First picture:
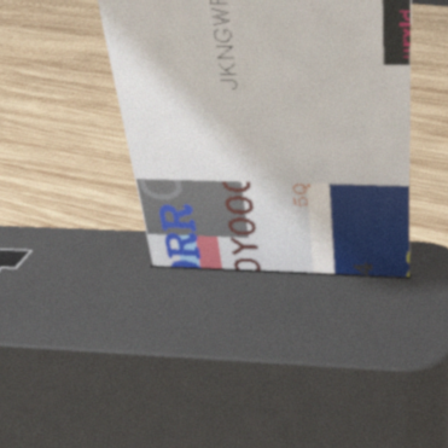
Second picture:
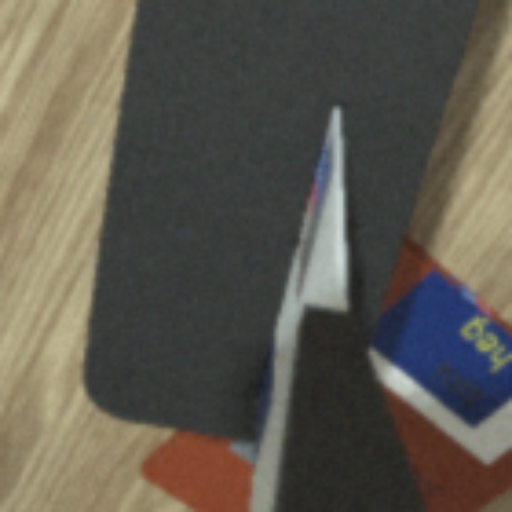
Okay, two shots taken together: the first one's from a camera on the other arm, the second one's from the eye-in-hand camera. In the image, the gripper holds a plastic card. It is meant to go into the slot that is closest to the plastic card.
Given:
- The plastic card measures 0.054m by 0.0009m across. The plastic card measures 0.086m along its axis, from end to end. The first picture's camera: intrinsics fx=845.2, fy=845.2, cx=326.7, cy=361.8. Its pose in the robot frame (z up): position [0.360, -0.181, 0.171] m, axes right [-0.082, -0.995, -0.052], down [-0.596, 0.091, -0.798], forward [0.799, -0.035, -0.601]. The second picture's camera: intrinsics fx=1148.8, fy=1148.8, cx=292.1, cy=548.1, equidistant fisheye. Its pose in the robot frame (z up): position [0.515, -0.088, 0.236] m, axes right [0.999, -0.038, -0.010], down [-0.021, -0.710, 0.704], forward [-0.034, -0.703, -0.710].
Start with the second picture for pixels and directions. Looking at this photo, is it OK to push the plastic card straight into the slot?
Yes. It's lined up and straight, so push it straight in.
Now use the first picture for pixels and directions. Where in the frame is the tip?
(278, 270)
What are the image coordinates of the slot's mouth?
(277, 270)
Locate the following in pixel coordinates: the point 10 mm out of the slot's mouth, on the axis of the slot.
(273, 227)
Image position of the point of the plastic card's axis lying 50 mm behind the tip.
(251, 18)
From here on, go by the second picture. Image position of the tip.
(295, 264)
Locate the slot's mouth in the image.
(297, 262)
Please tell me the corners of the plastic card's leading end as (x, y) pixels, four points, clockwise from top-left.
(331, 115), (337, 116), (265, 393), (260, 392)
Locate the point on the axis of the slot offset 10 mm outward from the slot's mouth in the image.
(296, 296)
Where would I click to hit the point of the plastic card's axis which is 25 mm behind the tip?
(292, 356)
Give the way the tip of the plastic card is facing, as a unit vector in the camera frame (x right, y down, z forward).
[0.02, -0.70, 0.71]
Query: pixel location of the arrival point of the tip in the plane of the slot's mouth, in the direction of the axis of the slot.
(295, 263)
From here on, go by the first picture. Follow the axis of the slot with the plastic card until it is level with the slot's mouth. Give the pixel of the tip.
(278, 271)
